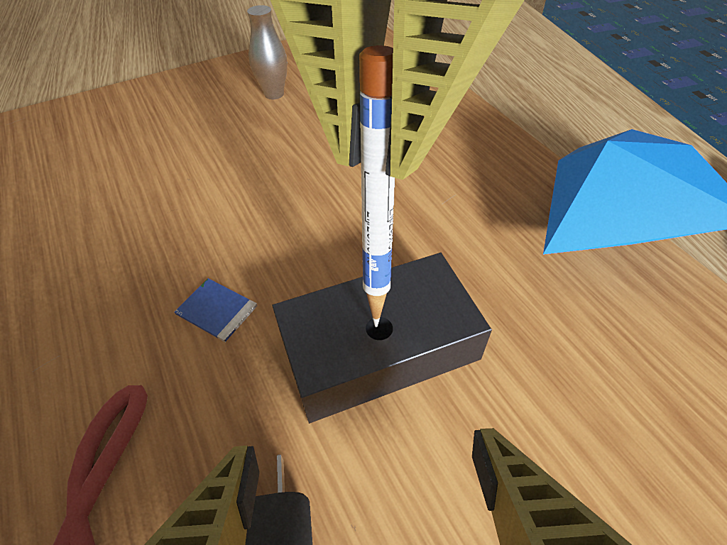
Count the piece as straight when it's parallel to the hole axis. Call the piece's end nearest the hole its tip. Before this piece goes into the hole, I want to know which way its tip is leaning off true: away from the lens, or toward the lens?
Toward the lens
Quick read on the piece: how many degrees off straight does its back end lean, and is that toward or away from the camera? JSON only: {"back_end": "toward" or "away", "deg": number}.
{"back_end": "away", "deg": 8}
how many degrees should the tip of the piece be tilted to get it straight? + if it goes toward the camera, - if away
-8°
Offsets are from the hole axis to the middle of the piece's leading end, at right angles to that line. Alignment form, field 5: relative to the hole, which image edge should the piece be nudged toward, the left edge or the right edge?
Right edge
